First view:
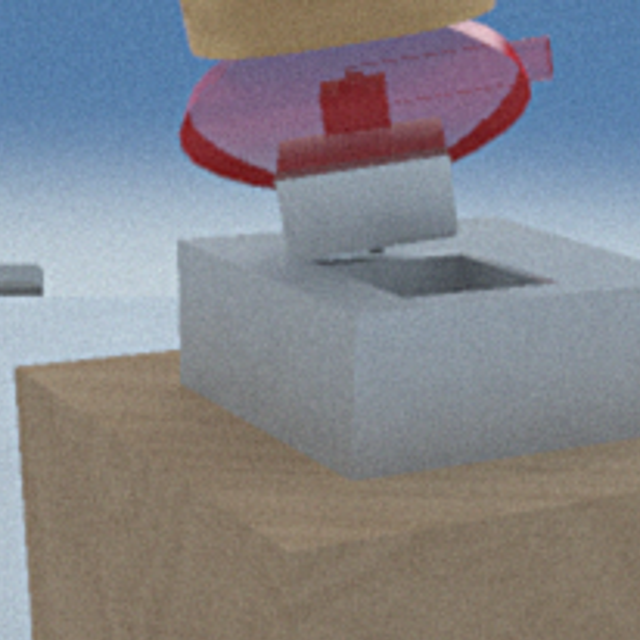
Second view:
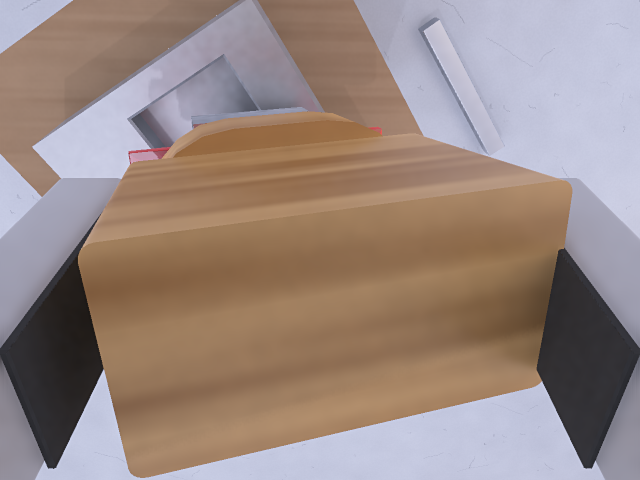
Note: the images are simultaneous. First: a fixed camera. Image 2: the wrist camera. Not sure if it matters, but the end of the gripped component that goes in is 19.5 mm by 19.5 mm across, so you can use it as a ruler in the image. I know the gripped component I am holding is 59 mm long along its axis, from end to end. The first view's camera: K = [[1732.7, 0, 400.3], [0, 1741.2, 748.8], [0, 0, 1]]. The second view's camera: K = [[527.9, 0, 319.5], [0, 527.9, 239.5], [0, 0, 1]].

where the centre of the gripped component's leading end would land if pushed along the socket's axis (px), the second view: (252,156)
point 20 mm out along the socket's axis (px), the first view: (441,89)
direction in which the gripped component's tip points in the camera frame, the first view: [0.14, 0.84, 0.53]

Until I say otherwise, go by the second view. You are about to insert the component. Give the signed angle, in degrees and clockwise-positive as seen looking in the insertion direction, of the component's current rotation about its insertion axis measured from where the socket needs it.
+29°
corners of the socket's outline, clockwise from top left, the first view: (315,262), (459,250), (555,282), (404,297)
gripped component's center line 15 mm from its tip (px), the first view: (352,94)
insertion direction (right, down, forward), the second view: [-0.09, -0.47, 0.88]

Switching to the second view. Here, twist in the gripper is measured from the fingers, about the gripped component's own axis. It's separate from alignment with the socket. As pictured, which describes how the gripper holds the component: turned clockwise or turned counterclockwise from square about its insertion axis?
It's held turned counterclockwise from square.

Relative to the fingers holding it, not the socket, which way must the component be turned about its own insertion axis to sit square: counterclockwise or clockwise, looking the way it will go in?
Clockwise
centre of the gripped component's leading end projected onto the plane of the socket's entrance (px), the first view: (371,262)
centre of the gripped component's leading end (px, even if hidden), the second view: (251,164)
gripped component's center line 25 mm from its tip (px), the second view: (277,206)
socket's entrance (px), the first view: (434,272)
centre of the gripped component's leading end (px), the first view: (372,226)
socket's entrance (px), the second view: (210,136)

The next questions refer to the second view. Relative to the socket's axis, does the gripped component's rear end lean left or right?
right

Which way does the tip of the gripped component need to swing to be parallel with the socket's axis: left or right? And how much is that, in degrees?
8° right

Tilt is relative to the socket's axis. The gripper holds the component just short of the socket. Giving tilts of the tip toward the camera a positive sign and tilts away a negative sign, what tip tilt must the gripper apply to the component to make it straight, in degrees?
+8°

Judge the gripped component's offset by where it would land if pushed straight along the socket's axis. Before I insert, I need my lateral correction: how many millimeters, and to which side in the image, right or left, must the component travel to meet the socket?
8.2 mm, left

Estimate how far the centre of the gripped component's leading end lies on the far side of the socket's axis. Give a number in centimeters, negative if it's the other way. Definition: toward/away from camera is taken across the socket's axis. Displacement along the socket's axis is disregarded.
0.24
